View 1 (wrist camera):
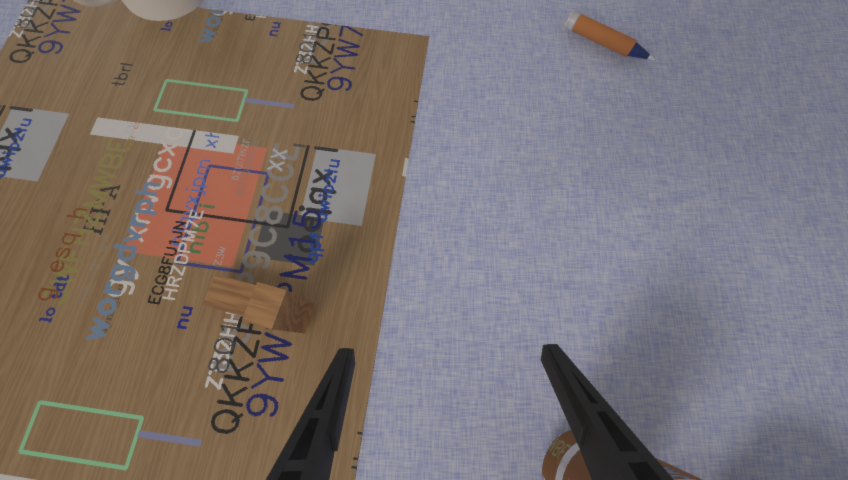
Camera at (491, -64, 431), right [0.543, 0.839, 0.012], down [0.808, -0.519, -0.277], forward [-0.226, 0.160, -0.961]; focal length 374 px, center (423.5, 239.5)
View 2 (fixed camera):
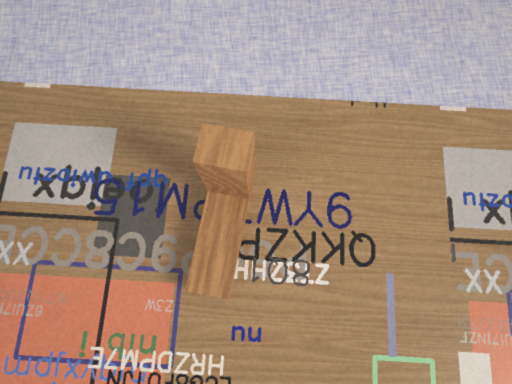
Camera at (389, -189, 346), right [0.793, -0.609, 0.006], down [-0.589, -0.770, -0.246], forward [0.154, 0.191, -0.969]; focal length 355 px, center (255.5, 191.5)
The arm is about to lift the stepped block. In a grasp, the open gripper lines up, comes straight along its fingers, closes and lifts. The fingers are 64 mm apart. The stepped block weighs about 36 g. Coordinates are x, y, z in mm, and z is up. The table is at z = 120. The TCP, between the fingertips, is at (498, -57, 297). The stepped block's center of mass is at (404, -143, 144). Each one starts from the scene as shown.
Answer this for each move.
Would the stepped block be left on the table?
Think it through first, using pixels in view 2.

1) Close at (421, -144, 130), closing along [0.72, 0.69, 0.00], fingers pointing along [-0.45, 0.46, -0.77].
Open fingertips: (241, 240) and (257, 143)
Their height above the table: 10 mm
Way in: a finger hits the stepped block at (239, 242).
Answer: Yes

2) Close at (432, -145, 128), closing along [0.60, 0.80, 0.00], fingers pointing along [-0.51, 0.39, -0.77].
Open fingertips: (263, 136) and (265, 233)
Their height above the table: 8 mm
Way in: clear.
Between the pads: nothing. They close 5 mm to the side of it.
Answer: Yes

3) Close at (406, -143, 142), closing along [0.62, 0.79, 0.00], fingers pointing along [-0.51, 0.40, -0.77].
Open fingertips: (227, 254) and (230, 148)
Their height above the table: 22 mm
Way in: clear.
The fingers overlap it by 26 mm from their tips.
Width at the pads: 22 mm
Once gripped, the pads press on it head-on.
Weight: about 36 g
Center of mass: (224, 201)
The pads can hold that.
Answer: No

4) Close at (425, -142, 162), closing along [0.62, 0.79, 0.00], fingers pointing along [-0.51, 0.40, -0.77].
Open fingertips: (250, 227) and (252, 114)
Their height above the table: 42 mm
Way in: clear.
The fingers overlap it by 6 mm from their tips.
They meet a corner or a slope.
That's too steep for friction to hold.
Answer: Yes

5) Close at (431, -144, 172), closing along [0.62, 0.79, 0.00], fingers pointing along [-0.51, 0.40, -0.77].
Open fingertips: (263, 221) and (264, 103)
Their height above the table: 52 mm
Way in: clear.
Between the pads: nothing. They close 3 mm to the side of it.
Answer: Yes
